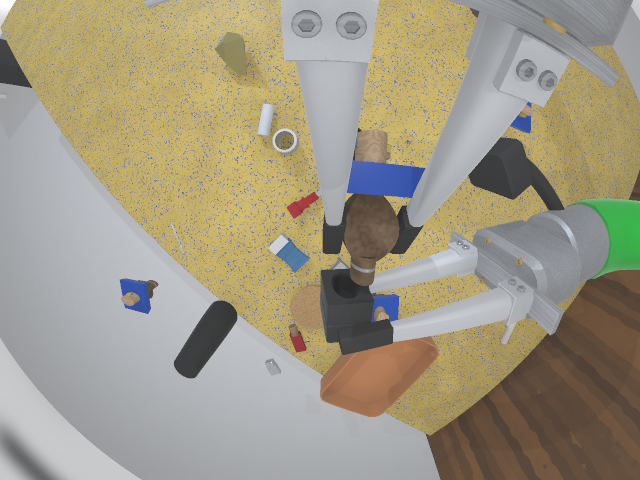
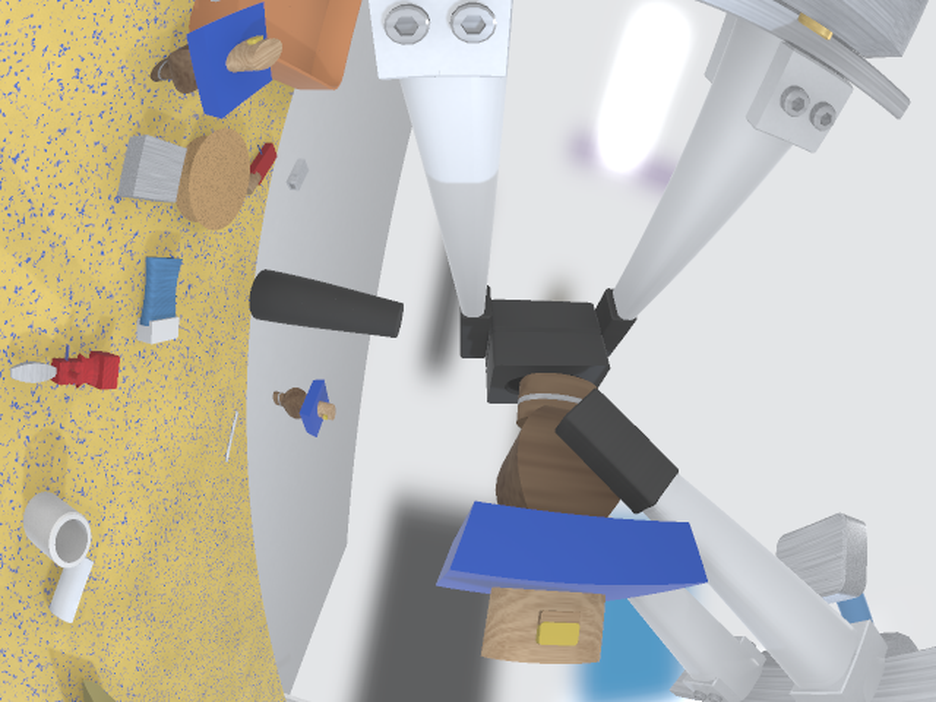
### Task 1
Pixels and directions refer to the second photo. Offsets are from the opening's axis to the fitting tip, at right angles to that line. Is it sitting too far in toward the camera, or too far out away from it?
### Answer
Too far in toward the camera

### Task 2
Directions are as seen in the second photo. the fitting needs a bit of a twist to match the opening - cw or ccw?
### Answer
ccw

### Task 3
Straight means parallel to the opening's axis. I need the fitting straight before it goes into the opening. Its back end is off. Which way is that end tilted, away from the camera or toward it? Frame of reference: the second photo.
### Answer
Toward the camera.

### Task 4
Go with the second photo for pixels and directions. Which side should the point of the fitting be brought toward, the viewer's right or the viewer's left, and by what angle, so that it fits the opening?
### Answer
The viewer's left, 8°

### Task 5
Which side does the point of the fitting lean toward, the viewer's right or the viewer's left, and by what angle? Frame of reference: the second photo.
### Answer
The viewer's right, 8°

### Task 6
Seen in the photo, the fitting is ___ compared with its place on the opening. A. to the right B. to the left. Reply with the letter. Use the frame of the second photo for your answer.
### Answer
A

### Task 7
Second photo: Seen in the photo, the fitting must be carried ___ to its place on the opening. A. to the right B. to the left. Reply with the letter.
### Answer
B

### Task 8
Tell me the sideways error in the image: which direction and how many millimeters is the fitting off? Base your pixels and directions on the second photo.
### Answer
Right, 4.2 mm
